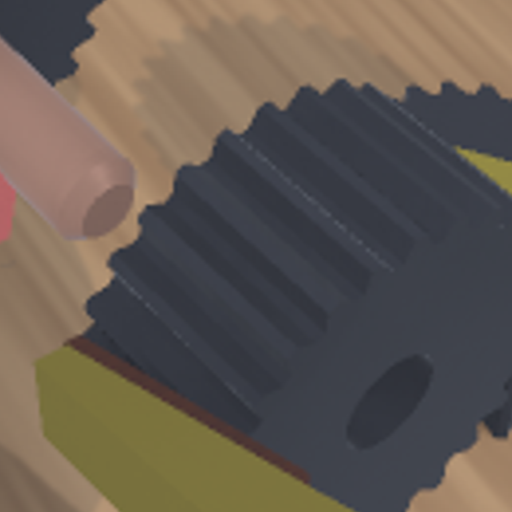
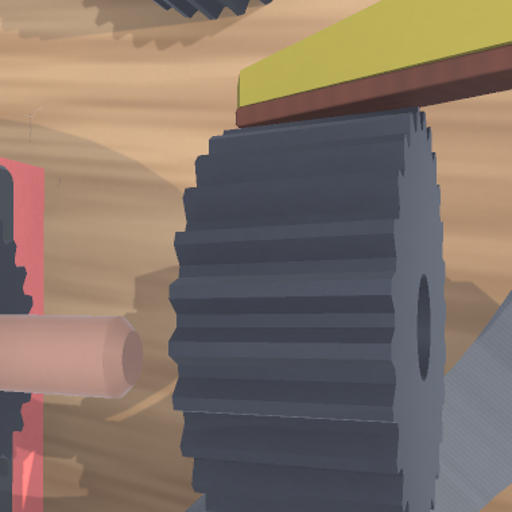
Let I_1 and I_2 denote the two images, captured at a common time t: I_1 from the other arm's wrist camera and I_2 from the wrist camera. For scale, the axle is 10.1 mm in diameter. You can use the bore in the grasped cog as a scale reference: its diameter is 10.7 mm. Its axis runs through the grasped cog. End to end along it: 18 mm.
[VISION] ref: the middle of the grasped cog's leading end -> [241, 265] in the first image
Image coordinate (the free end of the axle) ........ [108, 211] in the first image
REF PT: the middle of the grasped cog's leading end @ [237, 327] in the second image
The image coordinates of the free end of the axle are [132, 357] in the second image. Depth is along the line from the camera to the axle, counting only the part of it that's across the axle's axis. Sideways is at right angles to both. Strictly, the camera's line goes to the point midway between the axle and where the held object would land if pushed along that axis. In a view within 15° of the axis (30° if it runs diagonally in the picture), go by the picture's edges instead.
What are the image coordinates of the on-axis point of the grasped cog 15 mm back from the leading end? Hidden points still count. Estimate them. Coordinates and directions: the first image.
[362, 377]

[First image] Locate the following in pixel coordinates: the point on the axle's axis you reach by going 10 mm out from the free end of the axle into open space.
[178, 281]

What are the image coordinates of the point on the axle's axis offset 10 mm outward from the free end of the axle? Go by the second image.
[215, 361]

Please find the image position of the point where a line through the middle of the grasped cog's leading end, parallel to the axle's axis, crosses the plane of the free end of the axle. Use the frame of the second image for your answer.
[121, 325]

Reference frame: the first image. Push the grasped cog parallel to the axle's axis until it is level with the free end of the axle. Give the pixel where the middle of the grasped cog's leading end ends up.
[143, 171]

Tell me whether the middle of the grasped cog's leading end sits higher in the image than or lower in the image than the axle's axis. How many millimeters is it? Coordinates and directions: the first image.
higher, 5.3 mm

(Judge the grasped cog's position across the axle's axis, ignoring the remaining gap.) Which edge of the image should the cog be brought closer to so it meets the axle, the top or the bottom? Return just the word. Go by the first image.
bottom

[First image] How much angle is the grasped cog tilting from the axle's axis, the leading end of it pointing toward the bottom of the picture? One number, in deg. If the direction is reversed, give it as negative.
1

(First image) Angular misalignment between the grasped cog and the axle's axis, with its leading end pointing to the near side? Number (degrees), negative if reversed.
0

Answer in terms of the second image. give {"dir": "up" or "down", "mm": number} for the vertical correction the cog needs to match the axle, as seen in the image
{"dir": "down", "mm": 3.8}
